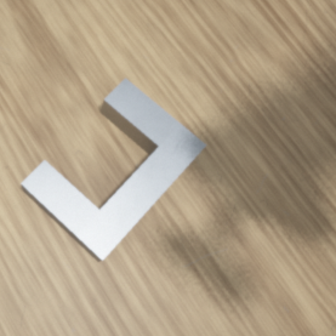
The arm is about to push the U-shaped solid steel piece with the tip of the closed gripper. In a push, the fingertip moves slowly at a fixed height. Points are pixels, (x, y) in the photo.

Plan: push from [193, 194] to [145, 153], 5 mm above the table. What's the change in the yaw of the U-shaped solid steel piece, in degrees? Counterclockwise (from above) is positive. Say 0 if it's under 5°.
27
